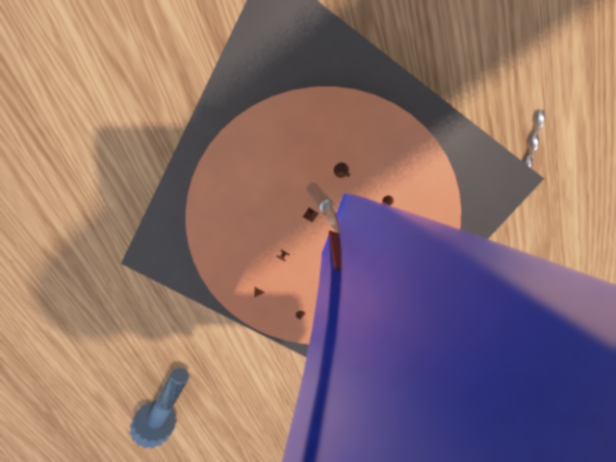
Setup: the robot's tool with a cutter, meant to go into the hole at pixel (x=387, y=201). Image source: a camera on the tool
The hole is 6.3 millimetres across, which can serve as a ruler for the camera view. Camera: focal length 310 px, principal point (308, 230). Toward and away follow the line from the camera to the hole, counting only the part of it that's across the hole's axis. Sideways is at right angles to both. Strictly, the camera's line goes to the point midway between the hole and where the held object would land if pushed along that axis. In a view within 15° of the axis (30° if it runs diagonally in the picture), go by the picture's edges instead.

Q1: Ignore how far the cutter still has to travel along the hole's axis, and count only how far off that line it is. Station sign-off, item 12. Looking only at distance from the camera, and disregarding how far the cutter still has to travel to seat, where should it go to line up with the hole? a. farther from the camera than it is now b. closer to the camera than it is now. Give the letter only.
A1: a
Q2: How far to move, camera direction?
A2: 32 mm away from the camera.
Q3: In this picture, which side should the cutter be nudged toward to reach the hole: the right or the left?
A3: It should be nudged toward the right.
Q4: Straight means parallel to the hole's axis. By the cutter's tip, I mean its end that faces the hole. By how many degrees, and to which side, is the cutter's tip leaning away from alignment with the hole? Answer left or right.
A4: 9 degrees, left
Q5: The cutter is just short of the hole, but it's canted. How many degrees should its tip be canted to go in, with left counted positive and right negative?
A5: -9°
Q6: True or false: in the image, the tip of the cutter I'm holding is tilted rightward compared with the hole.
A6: False
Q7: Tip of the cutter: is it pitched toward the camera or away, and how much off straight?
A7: Toward, 7°
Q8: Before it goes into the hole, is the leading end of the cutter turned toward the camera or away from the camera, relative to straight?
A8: toward
